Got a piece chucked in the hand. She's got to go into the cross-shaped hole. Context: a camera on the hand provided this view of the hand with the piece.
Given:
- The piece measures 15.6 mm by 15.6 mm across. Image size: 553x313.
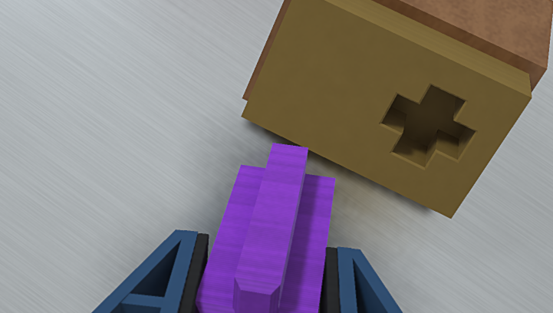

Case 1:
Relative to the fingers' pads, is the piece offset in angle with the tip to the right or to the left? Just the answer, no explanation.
right
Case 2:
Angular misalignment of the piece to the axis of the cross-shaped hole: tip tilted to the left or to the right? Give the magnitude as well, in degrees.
6.1° left
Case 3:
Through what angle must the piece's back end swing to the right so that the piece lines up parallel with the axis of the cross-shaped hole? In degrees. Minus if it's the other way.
-6.1
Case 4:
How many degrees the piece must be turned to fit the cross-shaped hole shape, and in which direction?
17.4° clockwise
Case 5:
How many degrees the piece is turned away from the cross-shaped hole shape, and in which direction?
17.4° counterclockwise
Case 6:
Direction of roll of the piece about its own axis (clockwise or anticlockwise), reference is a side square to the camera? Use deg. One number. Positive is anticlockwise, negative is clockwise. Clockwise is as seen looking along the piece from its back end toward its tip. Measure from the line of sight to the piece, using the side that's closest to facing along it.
6.1
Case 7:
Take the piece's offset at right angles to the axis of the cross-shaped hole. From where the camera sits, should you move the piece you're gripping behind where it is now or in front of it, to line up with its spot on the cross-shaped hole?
Behind
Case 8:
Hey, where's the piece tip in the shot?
(287, 182)
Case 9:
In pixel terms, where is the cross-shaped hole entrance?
(427, 128)
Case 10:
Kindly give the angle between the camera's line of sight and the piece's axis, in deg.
33.4
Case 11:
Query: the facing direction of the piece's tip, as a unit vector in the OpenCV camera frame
[0.18, -0.48, 0.86]
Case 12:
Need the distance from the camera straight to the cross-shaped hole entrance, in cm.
16.1 cm
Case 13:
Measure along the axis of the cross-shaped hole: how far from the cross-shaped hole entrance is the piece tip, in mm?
38 mm
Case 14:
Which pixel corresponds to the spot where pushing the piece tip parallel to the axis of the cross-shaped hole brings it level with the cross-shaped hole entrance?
(328, 92)
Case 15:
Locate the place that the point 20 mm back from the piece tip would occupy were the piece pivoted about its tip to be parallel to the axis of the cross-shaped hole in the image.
(255, 251)
